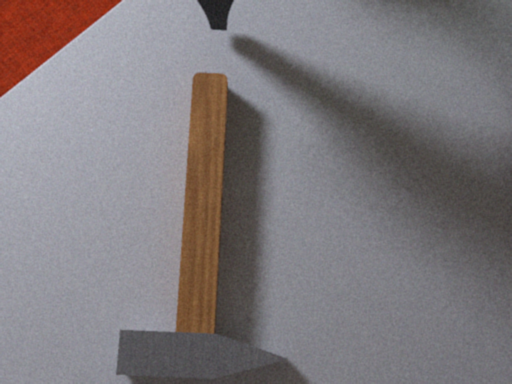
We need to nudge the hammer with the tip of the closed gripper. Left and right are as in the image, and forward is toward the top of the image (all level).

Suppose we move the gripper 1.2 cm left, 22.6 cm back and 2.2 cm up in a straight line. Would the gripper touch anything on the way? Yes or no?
Yes
